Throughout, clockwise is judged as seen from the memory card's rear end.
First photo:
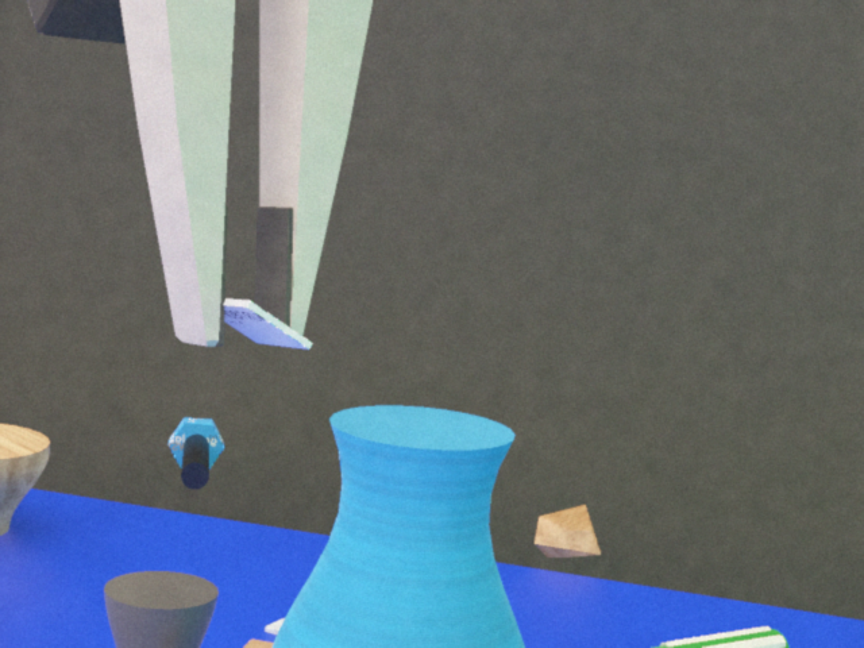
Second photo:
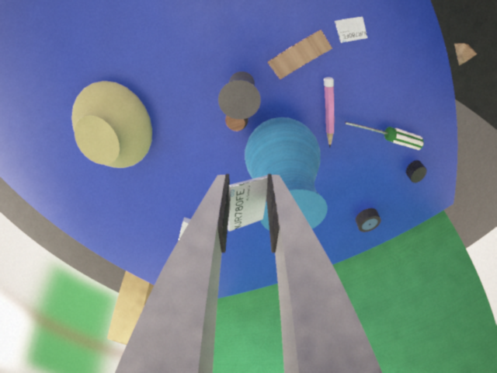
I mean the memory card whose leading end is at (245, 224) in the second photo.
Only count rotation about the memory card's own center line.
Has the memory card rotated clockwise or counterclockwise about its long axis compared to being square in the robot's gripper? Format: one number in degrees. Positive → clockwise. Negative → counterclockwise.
-31
